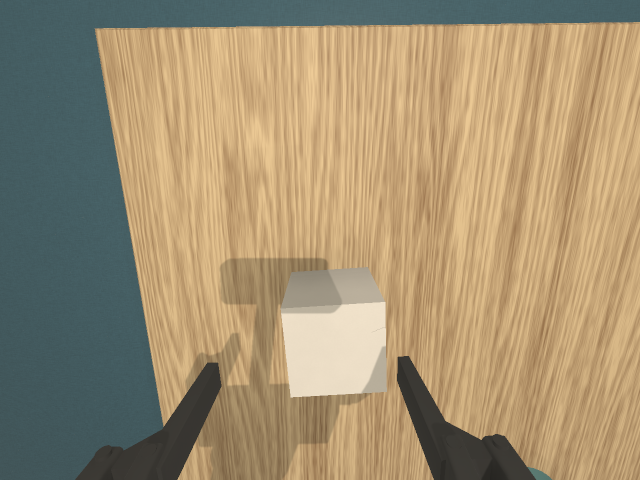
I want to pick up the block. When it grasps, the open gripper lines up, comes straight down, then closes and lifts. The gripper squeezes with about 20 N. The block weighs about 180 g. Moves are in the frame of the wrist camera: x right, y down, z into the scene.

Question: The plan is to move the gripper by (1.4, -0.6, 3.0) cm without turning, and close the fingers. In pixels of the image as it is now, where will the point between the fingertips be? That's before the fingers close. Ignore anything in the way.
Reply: (333, 338)

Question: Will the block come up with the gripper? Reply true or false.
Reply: true
